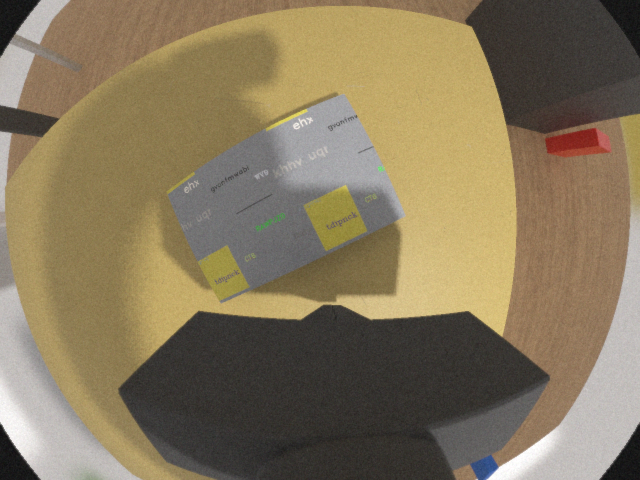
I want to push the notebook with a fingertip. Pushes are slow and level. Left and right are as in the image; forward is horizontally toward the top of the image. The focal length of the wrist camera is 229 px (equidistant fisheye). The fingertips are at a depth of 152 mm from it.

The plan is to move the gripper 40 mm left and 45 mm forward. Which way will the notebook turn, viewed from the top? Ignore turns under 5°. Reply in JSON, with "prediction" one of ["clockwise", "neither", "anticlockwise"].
{"prediction": "clockwise"}

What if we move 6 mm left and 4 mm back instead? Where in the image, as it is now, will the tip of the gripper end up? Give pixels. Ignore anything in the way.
(323, 312)
